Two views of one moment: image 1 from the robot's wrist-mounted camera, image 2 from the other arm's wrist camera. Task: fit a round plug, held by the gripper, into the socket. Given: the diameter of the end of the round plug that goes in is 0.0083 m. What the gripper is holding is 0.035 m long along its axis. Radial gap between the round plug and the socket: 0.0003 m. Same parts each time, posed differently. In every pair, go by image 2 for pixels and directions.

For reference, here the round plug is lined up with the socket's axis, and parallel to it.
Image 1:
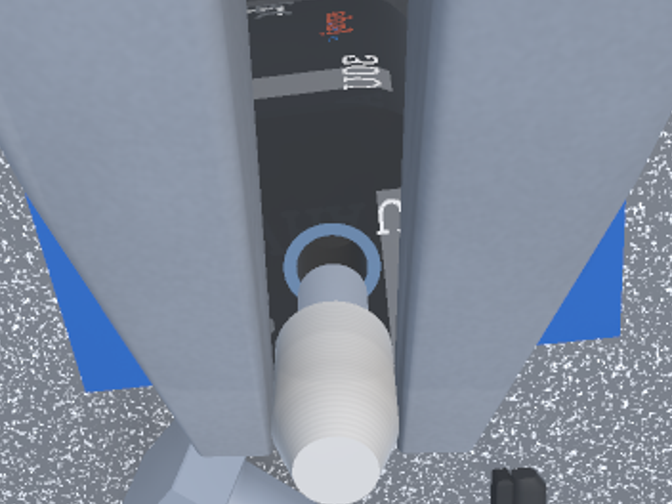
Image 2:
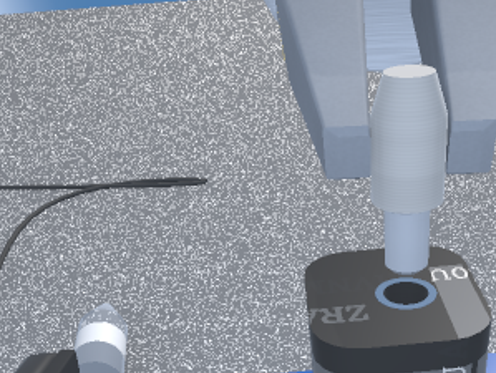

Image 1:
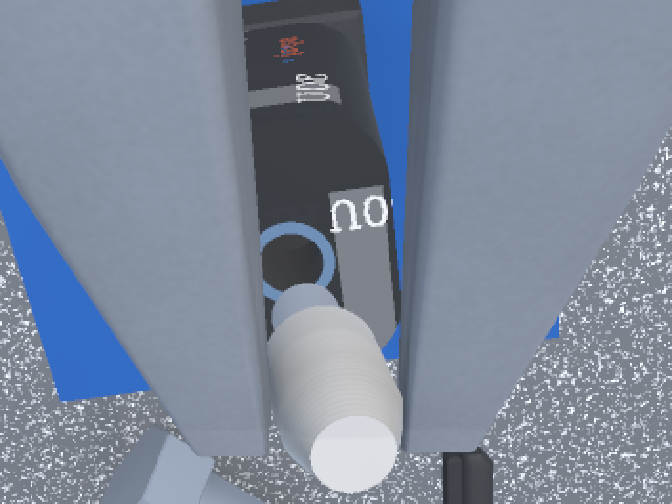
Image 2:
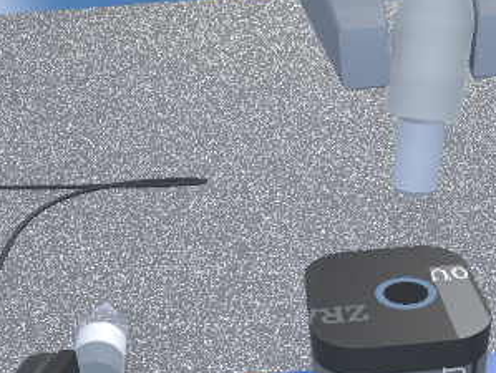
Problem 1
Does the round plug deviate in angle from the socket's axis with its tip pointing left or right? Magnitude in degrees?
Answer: left, 6°

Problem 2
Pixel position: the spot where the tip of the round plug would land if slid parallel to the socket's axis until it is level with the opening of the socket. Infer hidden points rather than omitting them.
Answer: (411, 285)

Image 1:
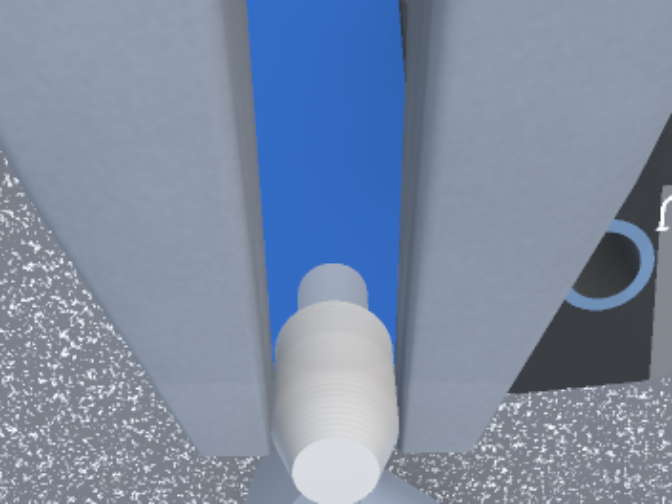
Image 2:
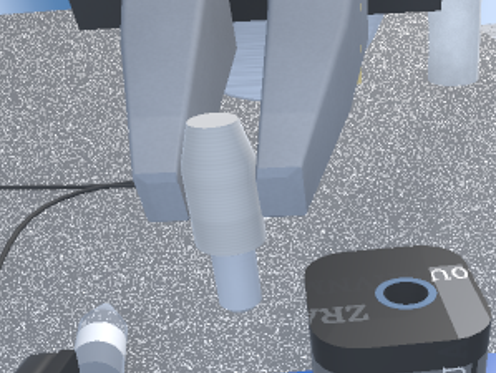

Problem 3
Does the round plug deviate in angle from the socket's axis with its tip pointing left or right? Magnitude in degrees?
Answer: 0°

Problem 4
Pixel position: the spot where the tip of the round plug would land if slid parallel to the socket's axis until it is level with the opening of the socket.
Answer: (241, 305)
